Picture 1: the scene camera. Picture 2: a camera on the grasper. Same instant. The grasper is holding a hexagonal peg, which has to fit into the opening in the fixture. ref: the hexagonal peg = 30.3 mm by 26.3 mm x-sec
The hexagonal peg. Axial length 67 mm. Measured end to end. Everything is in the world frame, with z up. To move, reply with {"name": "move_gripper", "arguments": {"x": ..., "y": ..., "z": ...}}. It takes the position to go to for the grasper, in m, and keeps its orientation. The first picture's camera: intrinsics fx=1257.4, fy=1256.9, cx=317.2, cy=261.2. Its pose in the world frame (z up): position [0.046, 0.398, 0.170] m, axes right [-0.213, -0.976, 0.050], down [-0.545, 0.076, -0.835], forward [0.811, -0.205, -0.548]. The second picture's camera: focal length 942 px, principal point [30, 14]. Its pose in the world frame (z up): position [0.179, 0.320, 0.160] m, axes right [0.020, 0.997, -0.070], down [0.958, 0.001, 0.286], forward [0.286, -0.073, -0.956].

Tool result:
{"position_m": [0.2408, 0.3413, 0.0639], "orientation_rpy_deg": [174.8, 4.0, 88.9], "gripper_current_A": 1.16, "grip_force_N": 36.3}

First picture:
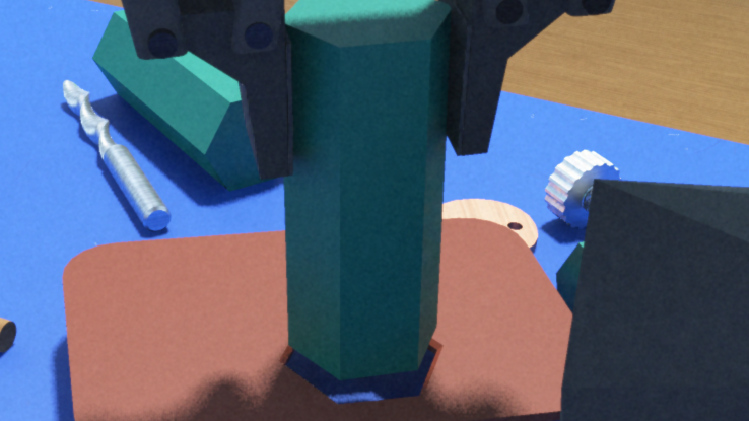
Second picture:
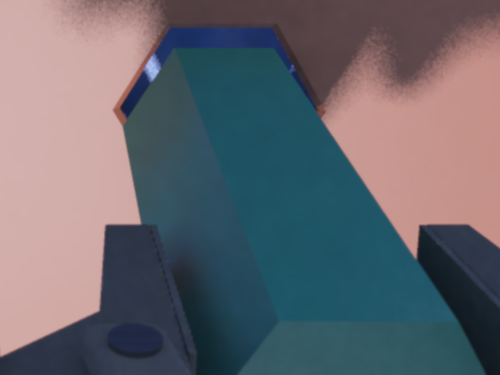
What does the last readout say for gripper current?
1.16 A
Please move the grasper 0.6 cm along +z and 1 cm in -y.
{"name": "move_gripper", "arguments": {"x": 0.2408, "y": 0.3313, "z": 0.0699}}
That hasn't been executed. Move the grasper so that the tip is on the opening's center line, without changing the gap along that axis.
{"name": "move_gripper", "arguments": {"x": 0.2396, "y": 0.3416, "z": 0.0639}}
